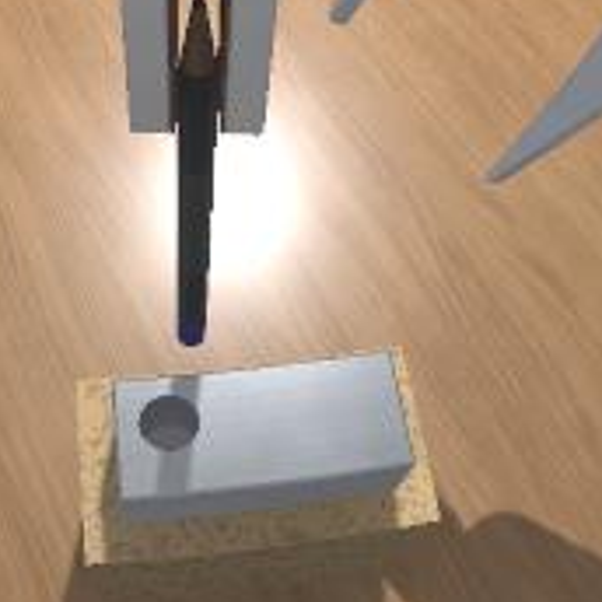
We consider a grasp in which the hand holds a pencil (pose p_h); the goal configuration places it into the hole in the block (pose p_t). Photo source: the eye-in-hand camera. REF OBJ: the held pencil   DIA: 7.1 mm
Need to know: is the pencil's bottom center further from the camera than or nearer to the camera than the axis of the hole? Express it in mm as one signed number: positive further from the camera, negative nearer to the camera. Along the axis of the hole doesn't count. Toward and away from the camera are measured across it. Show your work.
Bottom at (190,335), hole at (169,422)
Gap along the axis ≈ 0.2 mm
Pushed straight in, it lands at (190,336)
Its miss has a component of 86.6 px further from the camera
Scale that way ≈ 3.75 px/mm
Offset = 86.6 / 3.75 = 23.1 mm
Answer: 23.1

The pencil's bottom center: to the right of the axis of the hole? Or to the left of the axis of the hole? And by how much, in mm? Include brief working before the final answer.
Bottom at (190,335), hole at (169,422)
Gap along the axis ≈ 0.2 mm
Pushed straight in, it lands at (190,336)
Its miss has a component of 20.7 px to the right
Scale that way ≈ 4.14 px/mm
Offset = 20.7 / 4.14 = 5.0 mm
Answer: right, 5.0 mm

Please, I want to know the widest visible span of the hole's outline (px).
61 px

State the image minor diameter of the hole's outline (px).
56 px

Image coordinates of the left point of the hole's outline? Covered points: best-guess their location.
(138,422)

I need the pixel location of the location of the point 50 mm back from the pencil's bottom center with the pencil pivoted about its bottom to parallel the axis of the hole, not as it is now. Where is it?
(194,226)
